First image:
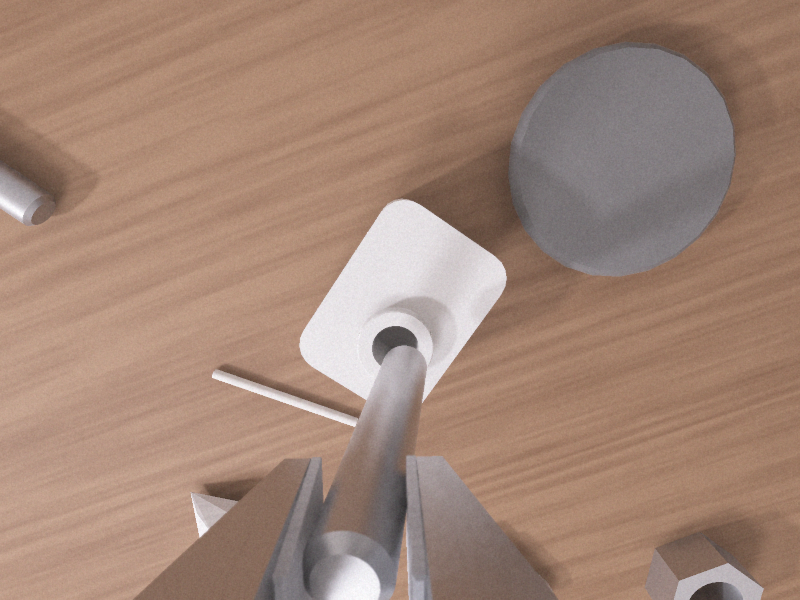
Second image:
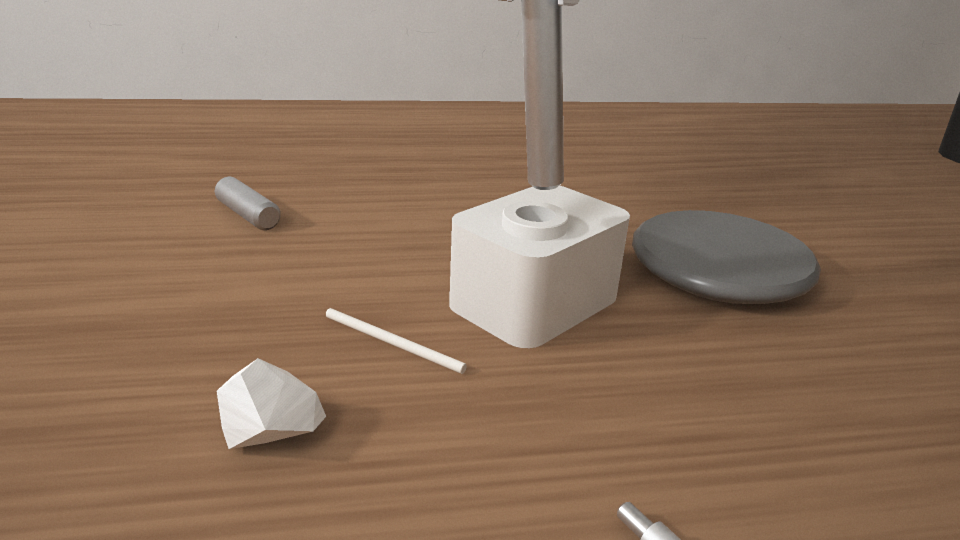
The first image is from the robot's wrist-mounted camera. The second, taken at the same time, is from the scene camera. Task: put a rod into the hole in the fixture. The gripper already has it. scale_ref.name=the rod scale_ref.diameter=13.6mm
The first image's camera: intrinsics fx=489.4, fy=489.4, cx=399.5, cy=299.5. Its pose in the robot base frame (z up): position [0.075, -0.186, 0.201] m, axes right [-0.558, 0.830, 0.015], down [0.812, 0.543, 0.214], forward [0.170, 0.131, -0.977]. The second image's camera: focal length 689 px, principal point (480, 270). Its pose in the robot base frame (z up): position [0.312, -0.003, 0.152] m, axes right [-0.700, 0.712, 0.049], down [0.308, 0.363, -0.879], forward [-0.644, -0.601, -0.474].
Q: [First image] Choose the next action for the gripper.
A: Tilt the rod's tail end 7 degrees right, pivoting on its tip. Shift the rod 2.9 mm left and 1.3 mm closer to the camera. Then slide it straight in.
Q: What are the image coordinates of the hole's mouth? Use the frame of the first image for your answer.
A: (395, 348)
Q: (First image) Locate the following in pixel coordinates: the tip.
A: (405, 364)
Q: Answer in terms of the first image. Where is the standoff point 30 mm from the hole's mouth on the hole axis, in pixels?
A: (396, 382)
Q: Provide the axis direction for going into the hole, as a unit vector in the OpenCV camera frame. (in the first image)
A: [-0.01, -0.21, 0.98]
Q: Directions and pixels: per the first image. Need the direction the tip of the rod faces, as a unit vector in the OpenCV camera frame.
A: [0.10, -0.21, 0.97]
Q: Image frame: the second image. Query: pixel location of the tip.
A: (545, 185)
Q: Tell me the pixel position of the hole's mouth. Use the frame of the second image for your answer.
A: (535, 213)
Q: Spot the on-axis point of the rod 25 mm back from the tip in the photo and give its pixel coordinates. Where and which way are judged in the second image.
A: (544, 120)
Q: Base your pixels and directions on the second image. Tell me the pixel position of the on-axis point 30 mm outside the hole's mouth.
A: (542, 139)
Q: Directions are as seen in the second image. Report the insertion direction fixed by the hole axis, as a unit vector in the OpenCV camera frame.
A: [-0.05, 0.88, 0.47]
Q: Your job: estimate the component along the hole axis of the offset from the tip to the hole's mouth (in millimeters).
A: 12.4
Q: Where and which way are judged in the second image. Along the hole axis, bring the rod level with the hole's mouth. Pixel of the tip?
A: (542, 215)
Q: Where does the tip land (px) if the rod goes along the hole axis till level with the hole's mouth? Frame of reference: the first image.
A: (404, 352)
